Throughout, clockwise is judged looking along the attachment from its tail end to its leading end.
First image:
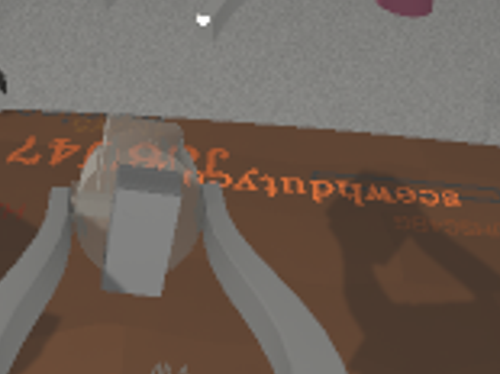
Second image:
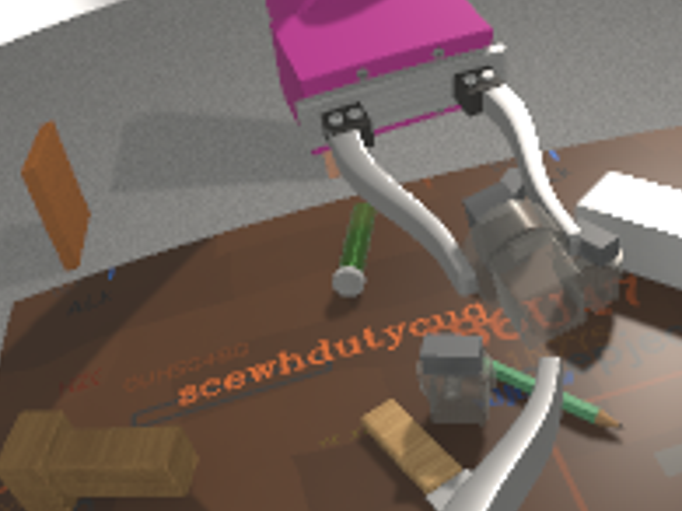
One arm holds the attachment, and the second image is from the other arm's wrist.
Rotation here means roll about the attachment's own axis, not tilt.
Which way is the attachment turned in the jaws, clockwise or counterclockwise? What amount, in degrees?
Clockwise, 10 deg

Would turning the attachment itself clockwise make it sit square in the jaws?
No
